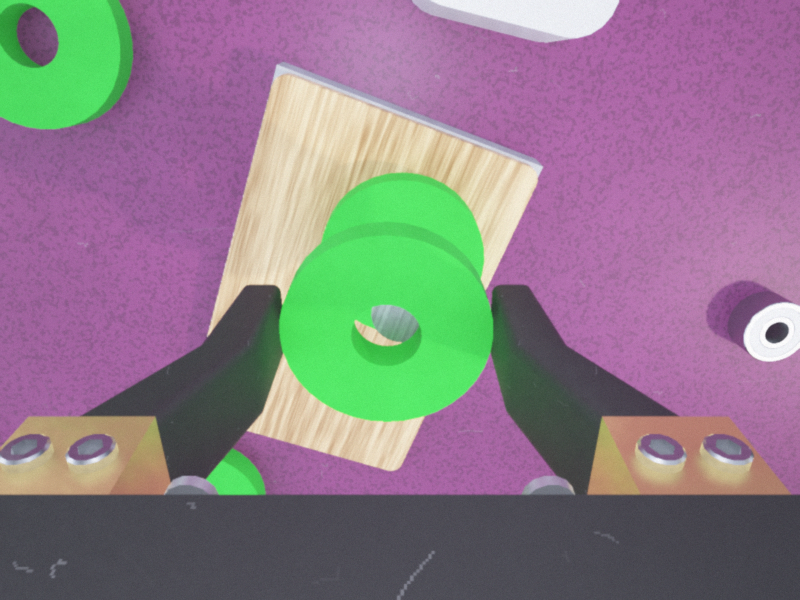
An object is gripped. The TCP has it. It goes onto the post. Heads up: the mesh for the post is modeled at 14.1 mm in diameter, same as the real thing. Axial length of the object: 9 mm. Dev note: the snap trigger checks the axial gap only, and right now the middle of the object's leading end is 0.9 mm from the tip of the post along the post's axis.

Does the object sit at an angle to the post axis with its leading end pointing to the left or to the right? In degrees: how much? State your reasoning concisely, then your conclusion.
Leading end at (387, 317)
10 mm back along its center line: (386, 339)
If it were straight, that would be at (386, 339)
The difference has a component of 0.0 px to the left
At about 4.77 px/mm, that's 0.0 / 4.77 = 0.0 mm
Its tail end leans asin(0.0 / 10) = 0° that way
Answer: 0°
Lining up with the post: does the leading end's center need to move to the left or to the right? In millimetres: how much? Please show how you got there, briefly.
Leading end at (387, 317), post at (402, 315)
Gap along the axis ≈ 0.9 mm
Pushed straight on, it lands at (387, 315)
Its miss has a component of 15.0 px to the left
Scale that way ≈ 4.42 px/mm
Offset = 15.0 / 4.42 = 3.4 mm
Answer: right, 3.4 mm
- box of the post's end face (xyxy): [371, 287, 433, 342]
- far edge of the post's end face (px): (401, 342)
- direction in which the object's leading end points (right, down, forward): [0.00, -0.45, 0.90]
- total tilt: 0°
